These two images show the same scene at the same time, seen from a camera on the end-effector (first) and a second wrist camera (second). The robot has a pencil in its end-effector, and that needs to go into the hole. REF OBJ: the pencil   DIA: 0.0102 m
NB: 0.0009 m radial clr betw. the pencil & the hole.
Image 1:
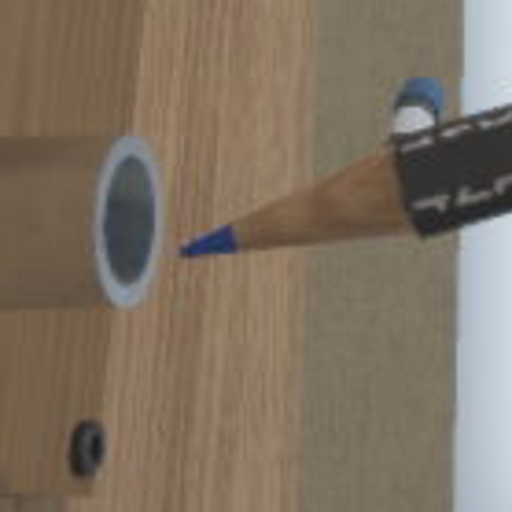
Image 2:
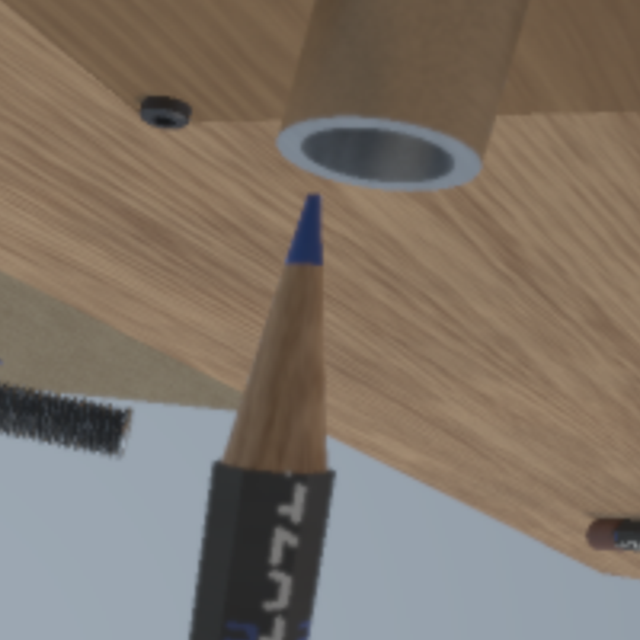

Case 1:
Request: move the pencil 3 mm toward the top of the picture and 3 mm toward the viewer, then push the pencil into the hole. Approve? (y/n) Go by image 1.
No. Swing the pencil's tail end 15° toward the bottom of the picture and 2° toward the viewer, pivoting on its leading end. Then make that move, and slide it straight in.

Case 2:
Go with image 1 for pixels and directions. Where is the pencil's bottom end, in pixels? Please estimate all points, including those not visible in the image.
(181, 253)

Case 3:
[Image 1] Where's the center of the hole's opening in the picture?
(130, 220)

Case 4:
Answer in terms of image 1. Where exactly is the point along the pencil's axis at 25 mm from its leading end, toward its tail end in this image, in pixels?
(443, 177)

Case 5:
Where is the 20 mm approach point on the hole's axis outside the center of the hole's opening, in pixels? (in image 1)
(347, 216)

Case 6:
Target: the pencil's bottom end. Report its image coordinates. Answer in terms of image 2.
(314, 193)

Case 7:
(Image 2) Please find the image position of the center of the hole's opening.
(376, 156)

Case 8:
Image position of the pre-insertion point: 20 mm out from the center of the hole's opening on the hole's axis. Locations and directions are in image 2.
(307, 404)

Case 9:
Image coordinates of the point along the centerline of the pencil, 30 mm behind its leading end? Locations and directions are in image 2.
(259, 562)

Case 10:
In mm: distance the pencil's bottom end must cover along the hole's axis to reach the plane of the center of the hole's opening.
4 mm

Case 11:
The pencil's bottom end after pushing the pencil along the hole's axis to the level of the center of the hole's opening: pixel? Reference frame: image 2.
(327, 144)

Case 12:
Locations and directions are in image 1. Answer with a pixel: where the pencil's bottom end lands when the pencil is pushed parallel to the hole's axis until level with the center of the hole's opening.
(140, 253)

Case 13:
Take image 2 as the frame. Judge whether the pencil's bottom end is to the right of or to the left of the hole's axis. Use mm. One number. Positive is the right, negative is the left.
-4

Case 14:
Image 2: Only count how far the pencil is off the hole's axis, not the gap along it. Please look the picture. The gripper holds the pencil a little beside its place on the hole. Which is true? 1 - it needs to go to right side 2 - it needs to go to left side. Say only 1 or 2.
1
